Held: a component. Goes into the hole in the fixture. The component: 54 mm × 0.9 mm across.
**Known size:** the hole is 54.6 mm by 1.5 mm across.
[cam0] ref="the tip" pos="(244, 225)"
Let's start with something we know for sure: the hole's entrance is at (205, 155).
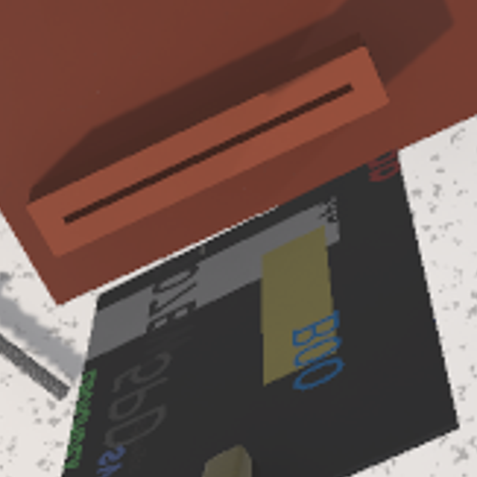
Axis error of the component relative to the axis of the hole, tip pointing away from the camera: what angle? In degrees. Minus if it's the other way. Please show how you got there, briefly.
Tip at (244, 225)
50 mm back along its center line: (242, 371)
If it were straight, that would be at (261, 372)
The difference has a component of 2.5 px closer to the camera
At about 6.61 px/mm, that's 2.5 / 6.61 = 0.4 mm
Its tail end leans asin(0.4 / 50) = 0° that way
Answer: 0

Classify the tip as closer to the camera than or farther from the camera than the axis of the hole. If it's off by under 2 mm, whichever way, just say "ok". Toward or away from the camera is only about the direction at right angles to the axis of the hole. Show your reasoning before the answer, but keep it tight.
Tip at (244, 225), hole at (205, 155)
Gap along the axis ≈ 21.0 mm
Pushed straight in, it lands at (238, 177)
Its miss has a component of 25.0 px farther from the camera
Scale that way ≈ 5.54 px/mm
Offset = 25.0 / 5.54 = 4.5 mm
Answer: farther

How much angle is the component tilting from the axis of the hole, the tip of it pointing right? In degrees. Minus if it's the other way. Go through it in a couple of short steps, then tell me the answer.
Tip at (244, 225)
50 mm back along its center line: (242, 371)
If it were straight, that would be at (261, 372)
The difference has a component of 19.3 px left
At about 7.5 px/mm, that's 19.3 / 7.5 = 2.6 mm
Its tail end leans asin(2.6 / 50) = 3° that way, so its tip points right
Answer: 3

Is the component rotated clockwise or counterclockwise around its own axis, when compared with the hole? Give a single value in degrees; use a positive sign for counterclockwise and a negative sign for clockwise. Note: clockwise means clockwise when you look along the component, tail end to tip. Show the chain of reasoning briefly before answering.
Across its tip, its midline runs from (107, 292) to (388, 154)
Matched to the hole, that would run from (103, 286) to (391, 160)
So it's rolled about 3° counterclockwise
Answer: 3

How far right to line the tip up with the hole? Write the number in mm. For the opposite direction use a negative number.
-5.4

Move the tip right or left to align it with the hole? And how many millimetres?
left, 5.4 mm

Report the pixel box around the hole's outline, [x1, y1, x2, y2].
[66, 84, 349, 222]

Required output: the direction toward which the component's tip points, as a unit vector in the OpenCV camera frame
[0.01, -0.53, 0.85]

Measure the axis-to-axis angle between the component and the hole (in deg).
3°
